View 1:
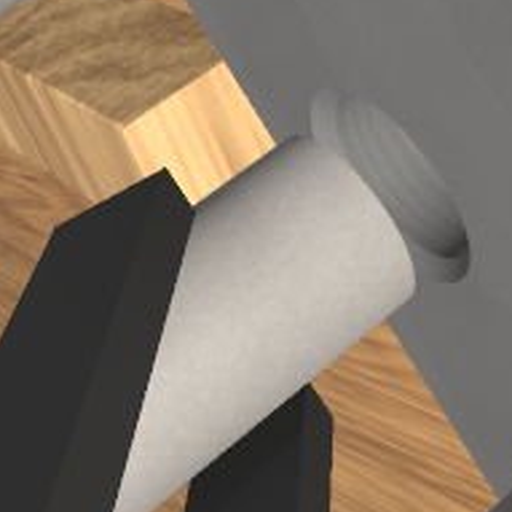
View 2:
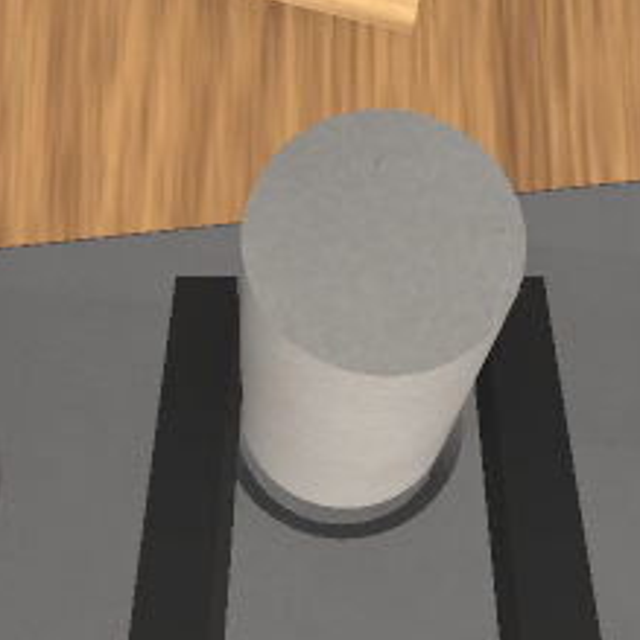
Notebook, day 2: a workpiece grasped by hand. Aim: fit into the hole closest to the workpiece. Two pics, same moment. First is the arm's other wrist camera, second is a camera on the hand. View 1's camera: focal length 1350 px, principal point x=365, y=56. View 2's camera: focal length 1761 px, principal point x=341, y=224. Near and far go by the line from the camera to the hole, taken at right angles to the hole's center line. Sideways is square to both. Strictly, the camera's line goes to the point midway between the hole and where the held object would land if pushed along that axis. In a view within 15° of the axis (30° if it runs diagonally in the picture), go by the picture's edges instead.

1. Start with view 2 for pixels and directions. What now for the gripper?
It's lined up and straight, so guide it straight in.
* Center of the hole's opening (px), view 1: x=387, y=186
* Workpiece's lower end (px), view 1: x=346, y=219
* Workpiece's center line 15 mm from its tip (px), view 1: x=243, y=298
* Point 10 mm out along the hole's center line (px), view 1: x=321, y=237
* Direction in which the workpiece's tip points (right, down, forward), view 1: [0.74, -0.52, 0.43]
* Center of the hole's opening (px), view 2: x=342, y=417
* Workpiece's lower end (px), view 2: x=345, y=403
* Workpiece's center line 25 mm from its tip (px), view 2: x=361, y=336
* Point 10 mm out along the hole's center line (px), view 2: x=347, y=394
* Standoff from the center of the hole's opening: 6.4 mm
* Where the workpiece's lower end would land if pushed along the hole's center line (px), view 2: x=341, y=417
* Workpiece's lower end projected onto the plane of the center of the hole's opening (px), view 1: x=387, y=187
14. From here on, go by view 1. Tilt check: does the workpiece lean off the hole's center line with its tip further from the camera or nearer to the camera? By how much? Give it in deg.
0°
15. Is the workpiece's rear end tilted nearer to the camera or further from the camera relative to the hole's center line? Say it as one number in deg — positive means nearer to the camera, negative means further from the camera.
0
